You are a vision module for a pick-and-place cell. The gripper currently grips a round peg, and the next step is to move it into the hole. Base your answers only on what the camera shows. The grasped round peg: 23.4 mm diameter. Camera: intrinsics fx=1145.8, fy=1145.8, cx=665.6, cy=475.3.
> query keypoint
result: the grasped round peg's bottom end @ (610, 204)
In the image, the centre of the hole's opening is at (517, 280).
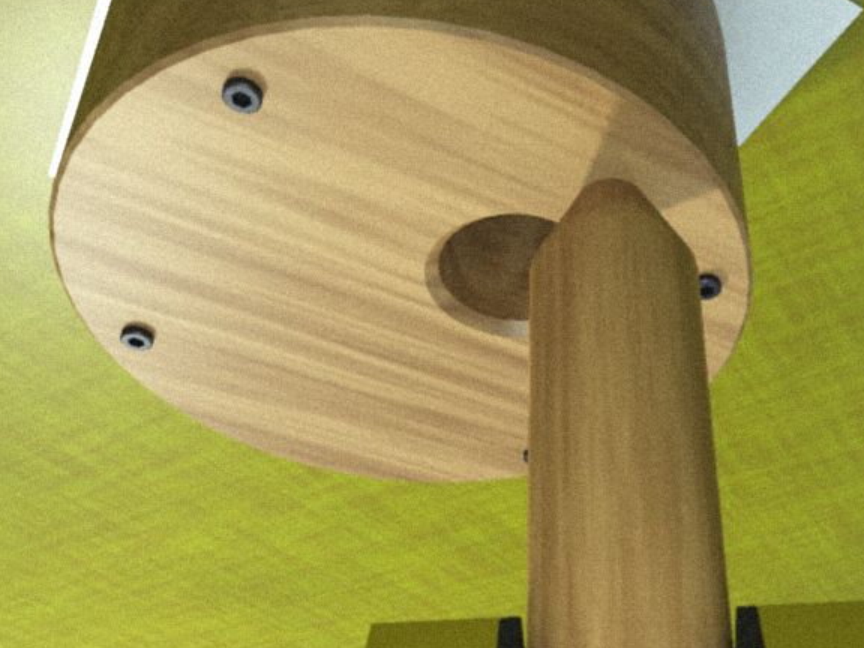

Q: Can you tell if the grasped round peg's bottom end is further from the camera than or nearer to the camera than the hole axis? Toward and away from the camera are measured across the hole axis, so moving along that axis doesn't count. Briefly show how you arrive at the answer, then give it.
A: Tip at (610, 204), hole at (517, 280)
Gap along the axis ≈ 0.2 mm
Pushed straight in, it lands at (610, 203)
Its miss has a component of 77.0 px nearer to the camera
Scale that way ≈ 4.64 px/mm
Offset = 77.0 / 4.64 = 16.6 mm
=> nearer

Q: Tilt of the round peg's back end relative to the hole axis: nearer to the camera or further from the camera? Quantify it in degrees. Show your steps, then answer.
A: Tip at (610, 204)
50 mm back along its center line: (623, 499)
If it were straight, that would be at (623, 499)
The difference has a component of 0.0 px further from the camera
At about 4.19 px/mm, that's 0.0 / 4.19 = 0.0 mm
Its back end leans asin(0.0 / 50) = 0° that way
=> 0°
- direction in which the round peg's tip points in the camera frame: [-0.06, -0.85, 0.53]
